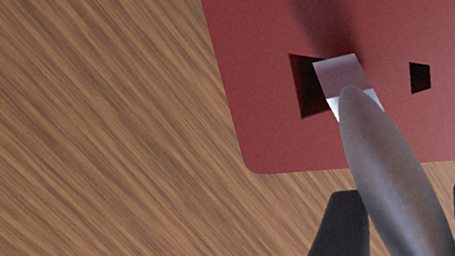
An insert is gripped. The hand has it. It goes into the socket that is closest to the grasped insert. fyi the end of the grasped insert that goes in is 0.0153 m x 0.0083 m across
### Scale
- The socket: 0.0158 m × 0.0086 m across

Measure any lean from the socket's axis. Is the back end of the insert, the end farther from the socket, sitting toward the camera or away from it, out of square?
Toward the camera
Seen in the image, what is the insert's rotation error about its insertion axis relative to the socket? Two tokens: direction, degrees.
anticlockwise 18
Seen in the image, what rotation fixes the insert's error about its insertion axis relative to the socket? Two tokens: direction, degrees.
clockwise 18
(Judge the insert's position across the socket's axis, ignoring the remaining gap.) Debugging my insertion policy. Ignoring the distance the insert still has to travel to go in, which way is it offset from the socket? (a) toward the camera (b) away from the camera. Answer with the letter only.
a
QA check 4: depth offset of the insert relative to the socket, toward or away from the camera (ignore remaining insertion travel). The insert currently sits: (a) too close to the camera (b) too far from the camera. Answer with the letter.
a
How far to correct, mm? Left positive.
6.0 mm
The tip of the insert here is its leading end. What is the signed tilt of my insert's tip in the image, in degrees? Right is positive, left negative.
-12°
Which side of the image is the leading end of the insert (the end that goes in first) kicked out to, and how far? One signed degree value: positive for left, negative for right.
12°
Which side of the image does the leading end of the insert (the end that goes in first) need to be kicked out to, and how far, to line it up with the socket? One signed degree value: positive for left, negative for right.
-12°
